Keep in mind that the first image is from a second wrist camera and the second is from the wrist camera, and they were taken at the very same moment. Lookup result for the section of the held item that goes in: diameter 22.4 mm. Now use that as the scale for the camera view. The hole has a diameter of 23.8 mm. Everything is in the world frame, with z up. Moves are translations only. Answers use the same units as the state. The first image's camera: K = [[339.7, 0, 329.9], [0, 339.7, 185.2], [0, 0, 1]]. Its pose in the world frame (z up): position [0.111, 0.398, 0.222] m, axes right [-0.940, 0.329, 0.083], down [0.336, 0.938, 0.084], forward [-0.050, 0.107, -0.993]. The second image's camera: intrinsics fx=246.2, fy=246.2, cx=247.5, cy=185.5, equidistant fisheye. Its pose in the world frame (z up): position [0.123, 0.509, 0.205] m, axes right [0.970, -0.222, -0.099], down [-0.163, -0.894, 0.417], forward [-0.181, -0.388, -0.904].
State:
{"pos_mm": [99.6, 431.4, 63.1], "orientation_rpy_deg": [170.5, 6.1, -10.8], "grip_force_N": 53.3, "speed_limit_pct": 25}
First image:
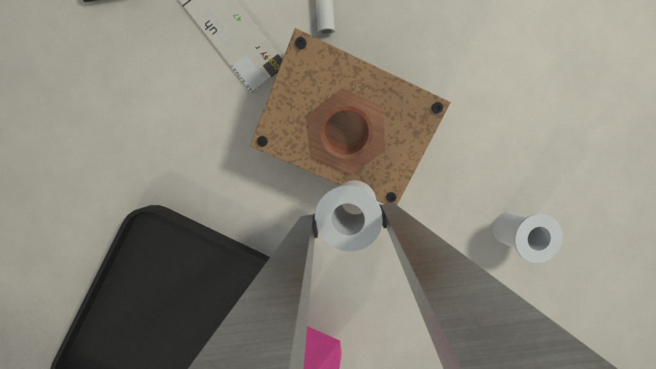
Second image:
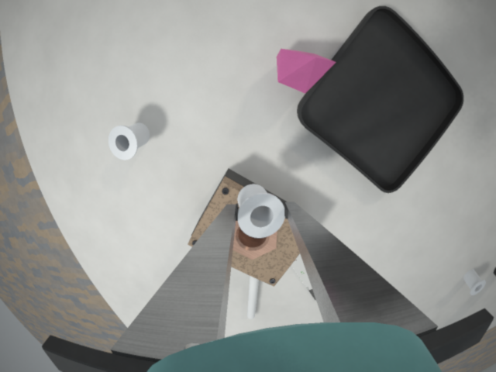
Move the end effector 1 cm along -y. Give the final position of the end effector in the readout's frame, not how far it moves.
[99.6, 421.4, 63.1]
